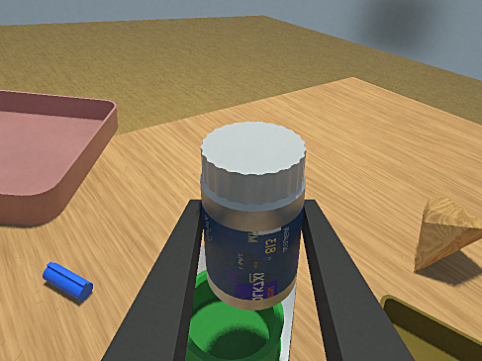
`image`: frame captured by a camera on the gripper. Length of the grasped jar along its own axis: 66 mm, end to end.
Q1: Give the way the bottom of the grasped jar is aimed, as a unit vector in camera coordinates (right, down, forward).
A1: [0.00, 0.89, 0.45]
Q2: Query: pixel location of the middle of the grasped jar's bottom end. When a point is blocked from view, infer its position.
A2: [251, 271]
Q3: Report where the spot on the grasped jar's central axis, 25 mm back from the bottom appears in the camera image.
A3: [252, 229]
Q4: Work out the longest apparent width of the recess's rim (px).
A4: 91
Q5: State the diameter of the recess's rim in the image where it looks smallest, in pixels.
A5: 84
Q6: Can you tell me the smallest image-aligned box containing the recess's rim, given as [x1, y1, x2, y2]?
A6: [184, 271, 275, 356]
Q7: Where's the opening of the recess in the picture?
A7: [230, 309]
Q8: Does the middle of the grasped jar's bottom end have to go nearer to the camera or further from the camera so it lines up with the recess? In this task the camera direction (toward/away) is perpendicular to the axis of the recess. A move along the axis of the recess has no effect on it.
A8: Further
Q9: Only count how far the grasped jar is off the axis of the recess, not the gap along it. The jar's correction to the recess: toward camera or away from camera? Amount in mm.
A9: Away from camera, 4 mm.
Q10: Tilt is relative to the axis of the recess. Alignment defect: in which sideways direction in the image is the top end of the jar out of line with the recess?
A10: Left
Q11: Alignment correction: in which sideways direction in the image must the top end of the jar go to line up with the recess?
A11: Right
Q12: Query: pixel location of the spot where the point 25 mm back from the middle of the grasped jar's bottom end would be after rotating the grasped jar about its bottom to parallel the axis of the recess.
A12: [258, 230]
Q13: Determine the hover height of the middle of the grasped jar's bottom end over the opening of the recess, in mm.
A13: 34
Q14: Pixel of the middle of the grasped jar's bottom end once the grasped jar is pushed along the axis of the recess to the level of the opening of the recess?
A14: [243, 319]
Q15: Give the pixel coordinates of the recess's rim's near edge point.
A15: [222, 356]
